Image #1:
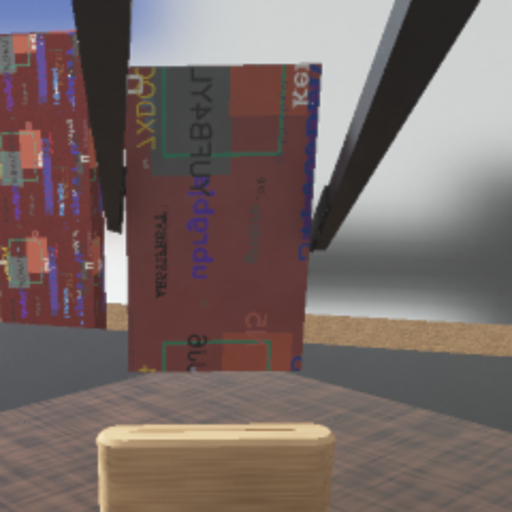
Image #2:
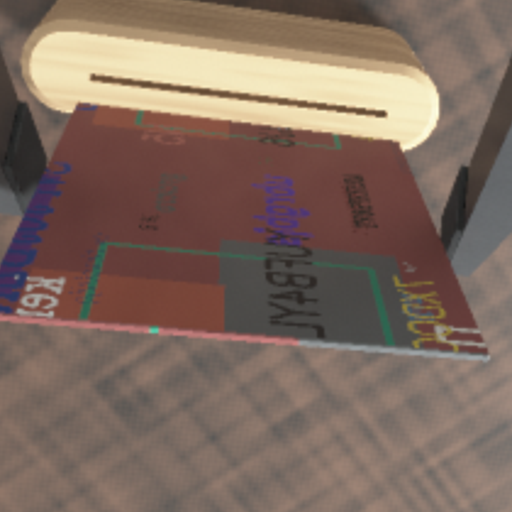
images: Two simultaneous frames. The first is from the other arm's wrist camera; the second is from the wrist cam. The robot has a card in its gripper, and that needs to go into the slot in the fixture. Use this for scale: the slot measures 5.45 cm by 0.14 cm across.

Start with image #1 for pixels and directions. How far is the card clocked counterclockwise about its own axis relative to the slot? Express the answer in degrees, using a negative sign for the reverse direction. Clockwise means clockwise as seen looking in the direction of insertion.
0.0

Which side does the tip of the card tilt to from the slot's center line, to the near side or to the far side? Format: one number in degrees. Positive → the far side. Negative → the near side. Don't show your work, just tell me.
-0.3

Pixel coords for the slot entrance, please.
(212, 430)

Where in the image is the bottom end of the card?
(214, 371)

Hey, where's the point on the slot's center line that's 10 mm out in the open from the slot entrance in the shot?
(213, 400)

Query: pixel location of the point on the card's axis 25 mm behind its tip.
(216, 291)

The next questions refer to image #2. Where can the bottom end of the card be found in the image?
(242, 124)

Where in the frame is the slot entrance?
(242, 96)

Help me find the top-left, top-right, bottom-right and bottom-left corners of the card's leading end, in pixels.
(86, 102), (390, 139), (389, 144), (86, 108)

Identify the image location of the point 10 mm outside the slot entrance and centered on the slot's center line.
(242, 110)

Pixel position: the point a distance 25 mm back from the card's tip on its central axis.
(242, 167)

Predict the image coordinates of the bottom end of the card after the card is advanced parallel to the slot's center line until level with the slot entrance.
(241, 96)

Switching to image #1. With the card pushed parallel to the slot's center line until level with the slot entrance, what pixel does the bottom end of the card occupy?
(213, 430)
